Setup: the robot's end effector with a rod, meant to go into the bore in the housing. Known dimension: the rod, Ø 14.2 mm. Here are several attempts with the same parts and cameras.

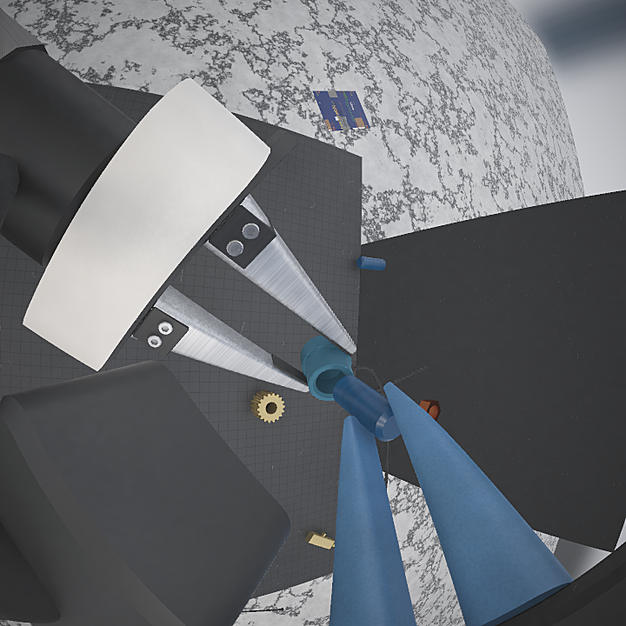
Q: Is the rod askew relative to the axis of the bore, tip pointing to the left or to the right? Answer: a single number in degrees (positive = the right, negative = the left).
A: -19
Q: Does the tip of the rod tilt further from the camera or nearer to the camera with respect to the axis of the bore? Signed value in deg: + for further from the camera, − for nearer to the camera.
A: 10
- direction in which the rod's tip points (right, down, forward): [-0.39, -0.19, 0.90]

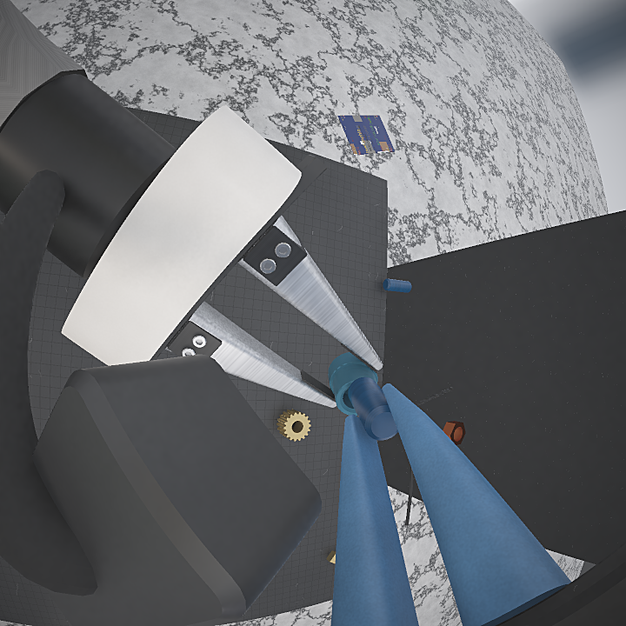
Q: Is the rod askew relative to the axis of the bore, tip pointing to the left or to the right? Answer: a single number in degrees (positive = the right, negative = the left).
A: -6
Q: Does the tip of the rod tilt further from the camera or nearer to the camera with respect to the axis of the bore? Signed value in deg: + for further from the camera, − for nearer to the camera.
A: 15
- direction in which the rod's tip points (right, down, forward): [-0.08, -0.12, 0.99]

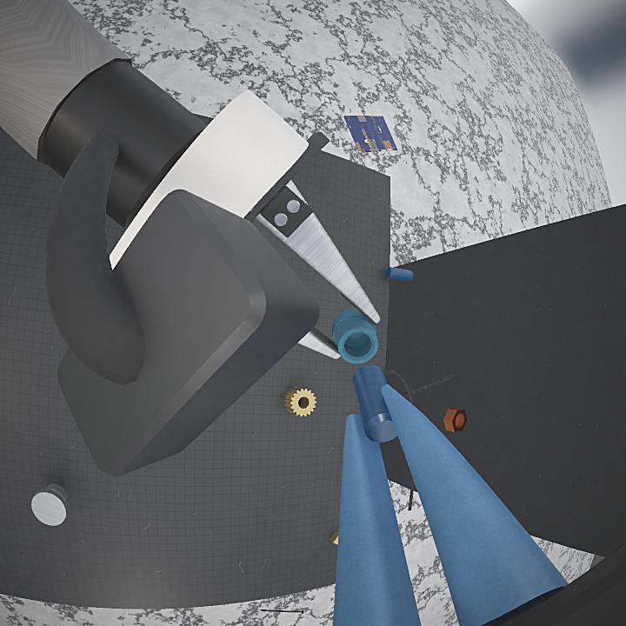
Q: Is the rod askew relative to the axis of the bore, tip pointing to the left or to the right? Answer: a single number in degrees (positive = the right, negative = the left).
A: 0
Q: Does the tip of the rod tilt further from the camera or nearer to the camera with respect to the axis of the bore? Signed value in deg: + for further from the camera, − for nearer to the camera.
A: 0
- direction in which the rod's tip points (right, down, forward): [-0.03, -0.37, 0.93]

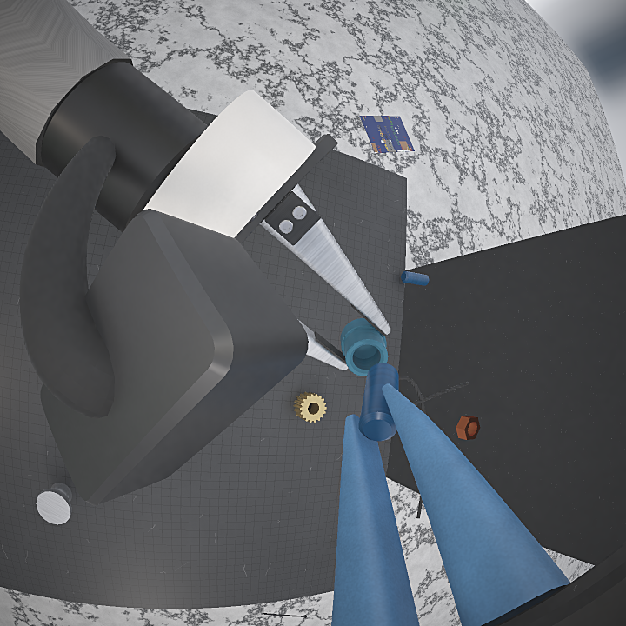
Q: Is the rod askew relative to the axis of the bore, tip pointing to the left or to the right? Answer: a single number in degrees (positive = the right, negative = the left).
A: 11
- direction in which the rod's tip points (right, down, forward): [0.22, -0.38, 0.90]

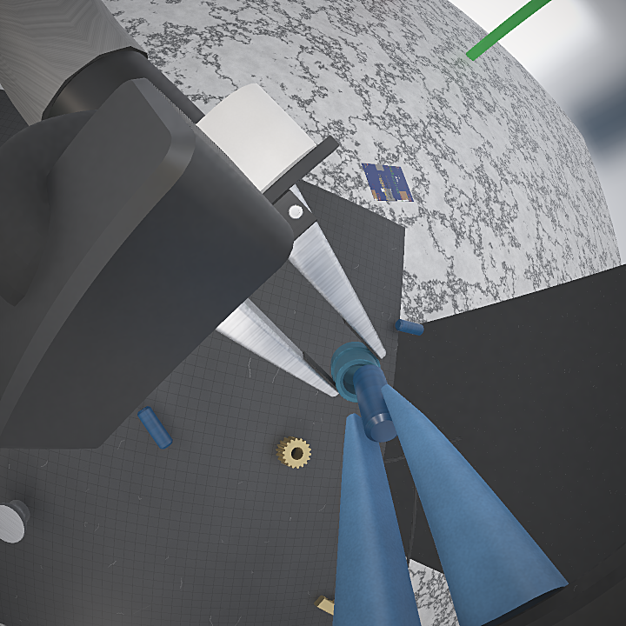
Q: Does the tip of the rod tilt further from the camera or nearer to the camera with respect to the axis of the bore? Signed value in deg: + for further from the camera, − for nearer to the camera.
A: -11
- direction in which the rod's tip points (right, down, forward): [-0.03, -0.37, 0.93]

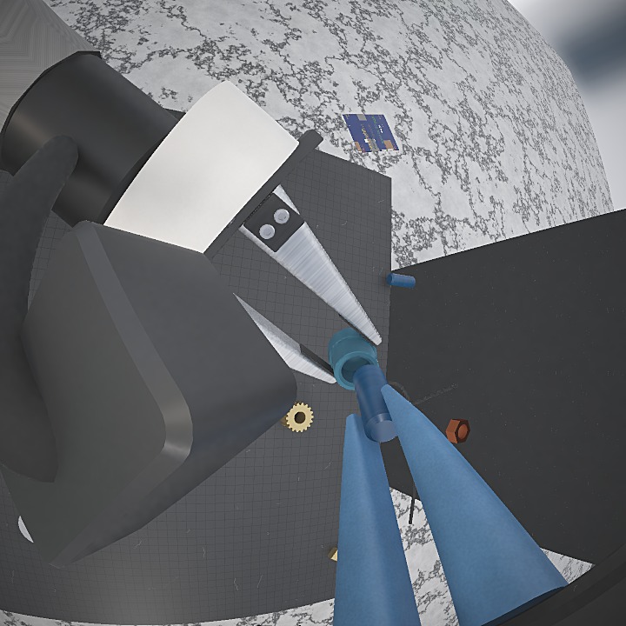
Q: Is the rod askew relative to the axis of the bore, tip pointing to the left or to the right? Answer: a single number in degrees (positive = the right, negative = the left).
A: 0
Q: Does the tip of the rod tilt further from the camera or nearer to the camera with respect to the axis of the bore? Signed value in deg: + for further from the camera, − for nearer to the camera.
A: 0
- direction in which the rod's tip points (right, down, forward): [-0.03, -0.37, 0.93]

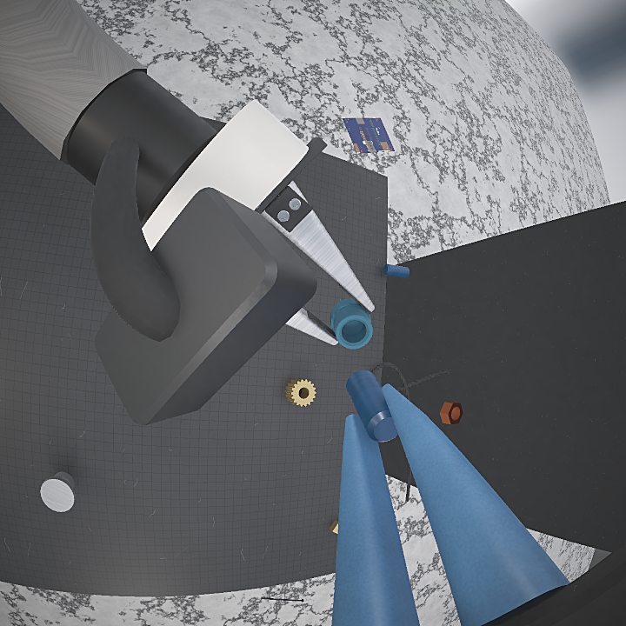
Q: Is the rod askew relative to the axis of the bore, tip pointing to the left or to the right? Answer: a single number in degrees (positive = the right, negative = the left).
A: -8
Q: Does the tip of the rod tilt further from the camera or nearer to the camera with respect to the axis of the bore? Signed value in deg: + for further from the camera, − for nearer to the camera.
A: 4
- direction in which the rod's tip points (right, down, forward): [-0.14, -0.27, 0.95]

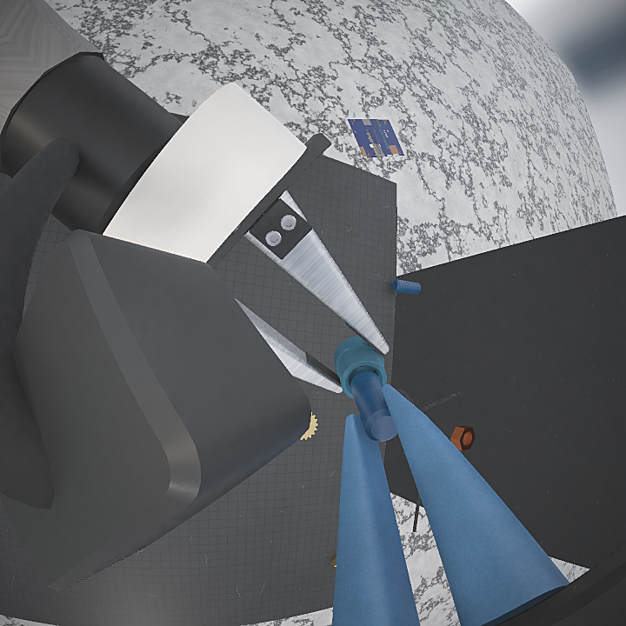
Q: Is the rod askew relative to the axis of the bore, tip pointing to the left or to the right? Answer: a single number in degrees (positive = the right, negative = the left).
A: -4
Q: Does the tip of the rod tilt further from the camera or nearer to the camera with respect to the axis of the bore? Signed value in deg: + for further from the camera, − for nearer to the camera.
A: 6
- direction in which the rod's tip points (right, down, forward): [-0.06, -0.23, 0.97]
